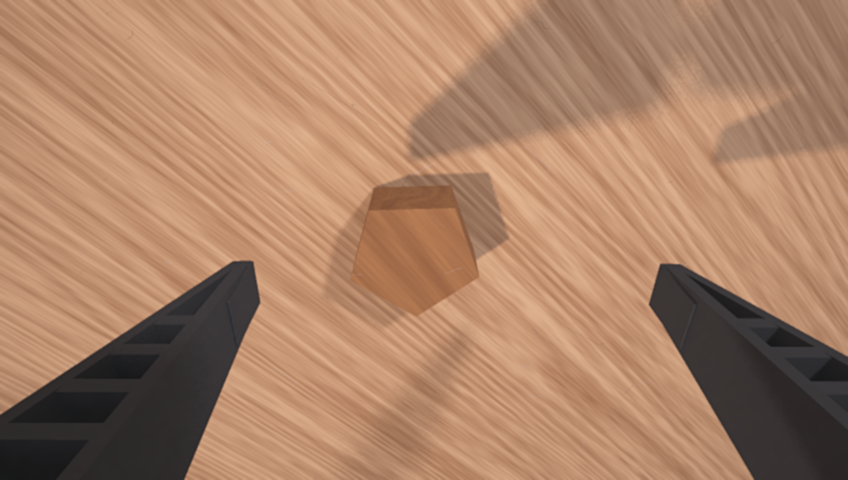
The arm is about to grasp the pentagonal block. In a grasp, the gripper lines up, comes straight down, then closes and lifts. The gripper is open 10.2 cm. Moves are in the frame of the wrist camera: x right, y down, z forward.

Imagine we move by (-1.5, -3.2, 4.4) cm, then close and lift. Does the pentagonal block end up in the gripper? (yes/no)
no

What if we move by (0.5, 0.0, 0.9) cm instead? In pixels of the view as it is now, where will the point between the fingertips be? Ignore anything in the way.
(473, 280)

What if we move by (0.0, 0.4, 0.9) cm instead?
(454, 295)

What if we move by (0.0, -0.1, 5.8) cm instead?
(446, 267)

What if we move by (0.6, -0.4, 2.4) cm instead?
(470, 263)

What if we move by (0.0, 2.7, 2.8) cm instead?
(452, 360)

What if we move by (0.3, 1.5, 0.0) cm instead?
(466, 342)

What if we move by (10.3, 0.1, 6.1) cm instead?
(714, 270)

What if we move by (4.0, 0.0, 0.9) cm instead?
(598, 280)
